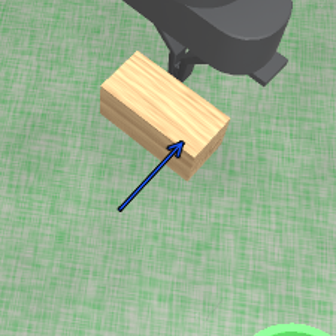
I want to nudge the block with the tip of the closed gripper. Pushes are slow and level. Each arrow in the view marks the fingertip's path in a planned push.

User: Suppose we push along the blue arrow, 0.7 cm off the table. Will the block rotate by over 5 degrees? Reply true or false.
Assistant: true
